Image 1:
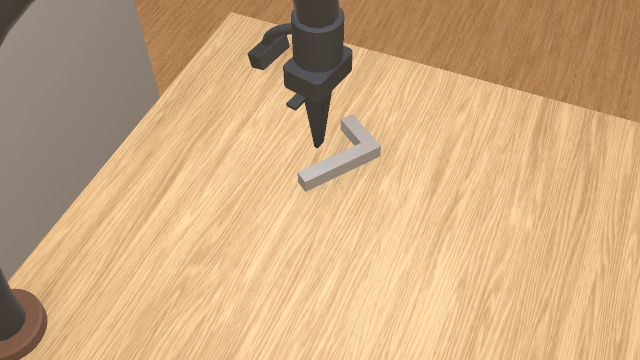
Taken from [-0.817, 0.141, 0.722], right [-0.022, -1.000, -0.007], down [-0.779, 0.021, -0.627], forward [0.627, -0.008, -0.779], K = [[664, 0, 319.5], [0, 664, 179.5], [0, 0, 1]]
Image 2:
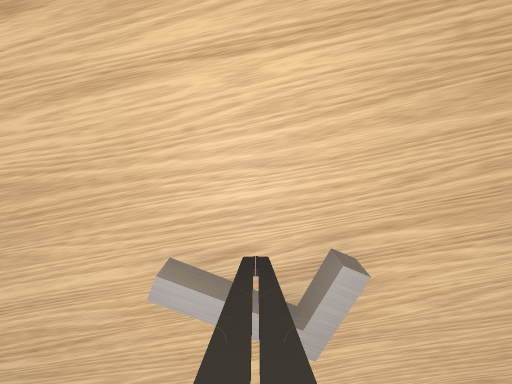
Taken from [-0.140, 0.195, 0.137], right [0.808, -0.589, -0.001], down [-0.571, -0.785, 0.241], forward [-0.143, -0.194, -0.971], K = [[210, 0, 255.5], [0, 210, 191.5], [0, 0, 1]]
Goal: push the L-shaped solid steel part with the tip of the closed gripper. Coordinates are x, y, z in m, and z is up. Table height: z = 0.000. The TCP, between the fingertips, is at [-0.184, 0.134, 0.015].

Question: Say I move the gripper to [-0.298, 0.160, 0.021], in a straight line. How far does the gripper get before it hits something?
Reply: About 0.037 m
